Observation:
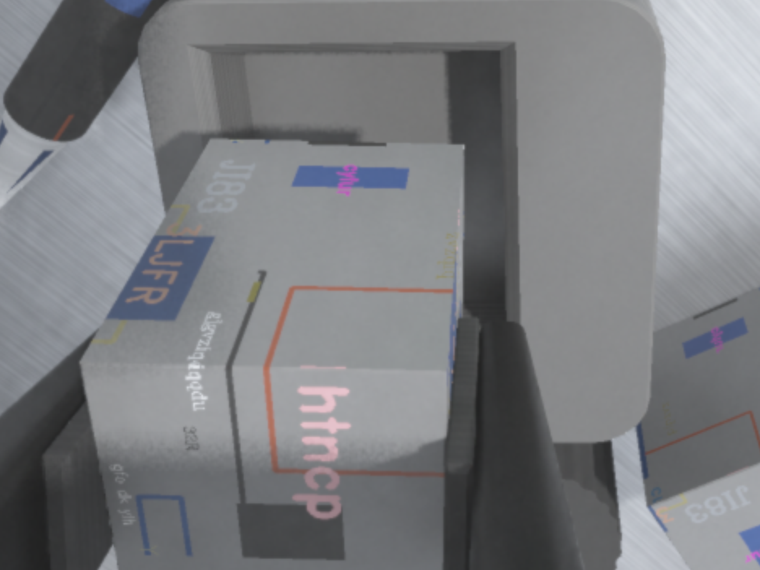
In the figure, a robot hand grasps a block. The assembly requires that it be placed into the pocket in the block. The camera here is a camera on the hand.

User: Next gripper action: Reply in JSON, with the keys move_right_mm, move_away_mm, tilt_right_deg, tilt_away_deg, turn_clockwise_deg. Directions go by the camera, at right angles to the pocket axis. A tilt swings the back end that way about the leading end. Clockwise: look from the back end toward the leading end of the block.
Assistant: {"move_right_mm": 0.4, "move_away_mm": -1.4, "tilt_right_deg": -2, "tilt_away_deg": 0, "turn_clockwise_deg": -3}
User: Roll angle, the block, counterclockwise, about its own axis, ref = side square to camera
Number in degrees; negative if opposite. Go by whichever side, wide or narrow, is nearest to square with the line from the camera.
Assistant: 14
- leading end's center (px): (344, 284)
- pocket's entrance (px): (365, 222)
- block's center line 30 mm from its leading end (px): (294, 488)
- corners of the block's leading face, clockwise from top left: (211, 137), (464, 143), (461, 412), (239, 407)
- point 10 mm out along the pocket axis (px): (352, 268)
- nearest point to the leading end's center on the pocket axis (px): (350, 275)
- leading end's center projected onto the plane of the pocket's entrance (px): (360, 230)
